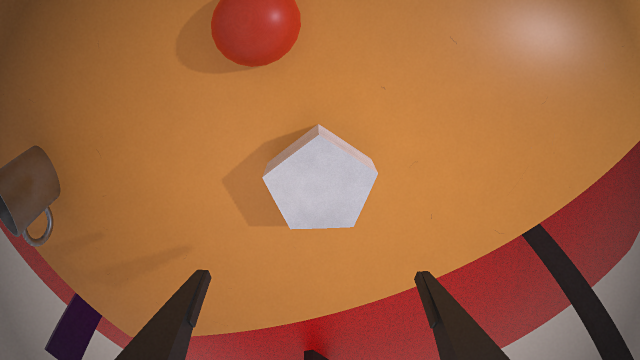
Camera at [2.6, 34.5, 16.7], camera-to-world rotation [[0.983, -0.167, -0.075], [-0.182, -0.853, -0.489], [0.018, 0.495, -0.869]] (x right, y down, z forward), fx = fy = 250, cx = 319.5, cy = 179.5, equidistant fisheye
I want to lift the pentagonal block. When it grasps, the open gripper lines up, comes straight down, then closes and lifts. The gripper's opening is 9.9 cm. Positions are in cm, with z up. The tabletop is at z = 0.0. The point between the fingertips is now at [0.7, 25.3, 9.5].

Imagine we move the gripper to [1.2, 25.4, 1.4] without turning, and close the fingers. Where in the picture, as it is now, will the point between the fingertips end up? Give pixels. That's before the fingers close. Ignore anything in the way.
[320, 184]

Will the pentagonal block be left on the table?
No
